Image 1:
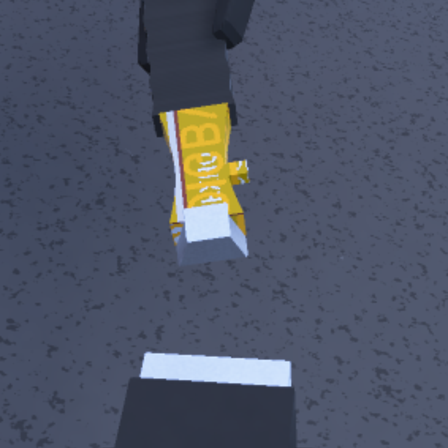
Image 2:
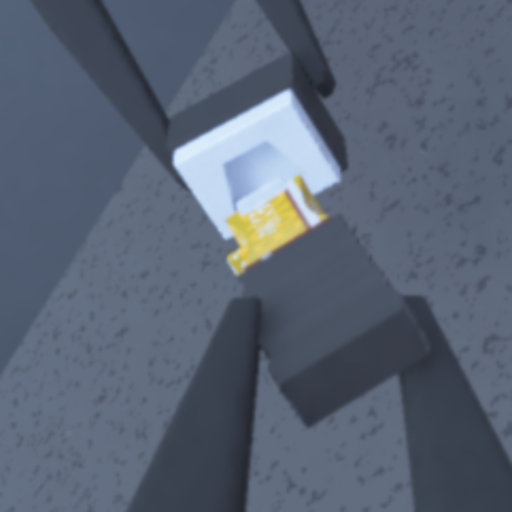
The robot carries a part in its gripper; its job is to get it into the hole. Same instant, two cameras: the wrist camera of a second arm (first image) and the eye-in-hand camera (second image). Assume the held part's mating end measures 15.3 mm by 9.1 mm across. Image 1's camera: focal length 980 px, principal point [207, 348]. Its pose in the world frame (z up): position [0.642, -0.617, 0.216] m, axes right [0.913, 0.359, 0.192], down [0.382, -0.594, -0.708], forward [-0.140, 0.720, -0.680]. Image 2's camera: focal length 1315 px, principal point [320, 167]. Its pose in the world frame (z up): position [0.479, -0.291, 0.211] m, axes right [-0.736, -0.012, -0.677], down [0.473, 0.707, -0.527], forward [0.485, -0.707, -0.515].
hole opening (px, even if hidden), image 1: [221, 385]
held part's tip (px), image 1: [211, 250]
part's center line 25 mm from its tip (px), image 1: [200, 158]
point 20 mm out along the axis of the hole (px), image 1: [233, 306]
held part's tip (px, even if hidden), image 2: [270, 209]
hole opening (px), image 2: [257, 172]
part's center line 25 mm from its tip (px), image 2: [289, 245]
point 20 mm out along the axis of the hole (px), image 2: [257, 217]
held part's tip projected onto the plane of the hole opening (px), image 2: [269, 139]
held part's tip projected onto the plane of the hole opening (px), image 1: [189, 369]
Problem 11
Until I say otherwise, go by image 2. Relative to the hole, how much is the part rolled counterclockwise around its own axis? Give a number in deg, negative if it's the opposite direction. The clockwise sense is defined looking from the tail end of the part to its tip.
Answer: -1
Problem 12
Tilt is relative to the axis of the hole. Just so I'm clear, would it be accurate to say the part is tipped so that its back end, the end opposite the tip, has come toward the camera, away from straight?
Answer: Yes
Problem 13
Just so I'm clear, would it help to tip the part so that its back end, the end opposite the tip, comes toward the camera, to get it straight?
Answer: No
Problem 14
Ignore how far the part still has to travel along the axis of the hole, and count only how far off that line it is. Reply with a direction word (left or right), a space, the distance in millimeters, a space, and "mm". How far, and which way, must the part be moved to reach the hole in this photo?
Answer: left 2.4 mm
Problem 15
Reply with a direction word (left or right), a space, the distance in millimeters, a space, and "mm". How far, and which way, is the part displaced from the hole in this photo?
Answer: right 2.4 mm
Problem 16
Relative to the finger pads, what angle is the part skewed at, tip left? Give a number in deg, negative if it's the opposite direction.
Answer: 9
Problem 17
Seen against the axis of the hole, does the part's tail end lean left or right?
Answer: right
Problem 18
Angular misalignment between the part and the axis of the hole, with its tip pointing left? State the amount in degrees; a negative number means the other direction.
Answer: 7
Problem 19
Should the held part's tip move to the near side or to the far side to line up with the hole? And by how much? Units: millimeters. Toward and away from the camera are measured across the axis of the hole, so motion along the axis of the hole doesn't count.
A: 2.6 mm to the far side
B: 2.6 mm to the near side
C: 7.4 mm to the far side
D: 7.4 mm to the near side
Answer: C
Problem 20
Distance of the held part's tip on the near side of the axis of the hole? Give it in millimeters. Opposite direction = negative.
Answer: 7.4
